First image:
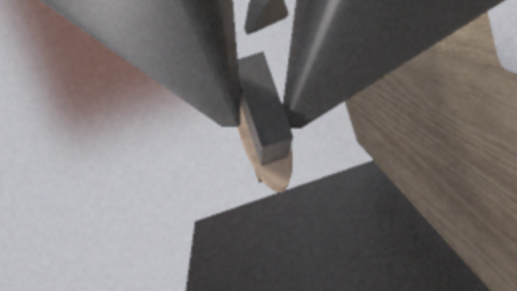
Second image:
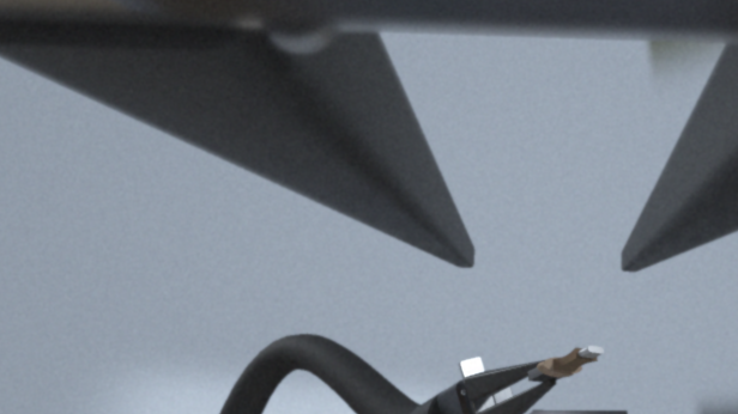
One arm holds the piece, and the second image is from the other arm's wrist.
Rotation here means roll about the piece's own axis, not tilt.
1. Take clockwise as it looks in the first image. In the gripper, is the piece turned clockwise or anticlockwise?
Anticlockwise
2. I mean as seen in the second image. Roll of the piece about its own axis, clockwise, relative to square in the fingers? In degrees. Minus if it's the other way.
+20
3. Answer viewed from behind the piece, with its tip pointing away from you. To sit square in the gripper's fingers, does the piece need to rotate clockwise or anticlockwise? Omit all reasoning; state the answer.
Clockwise
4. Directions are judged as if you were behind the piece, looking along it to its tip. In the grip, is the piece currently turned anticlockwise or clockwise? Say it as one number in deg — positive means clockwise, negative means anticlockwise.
-20
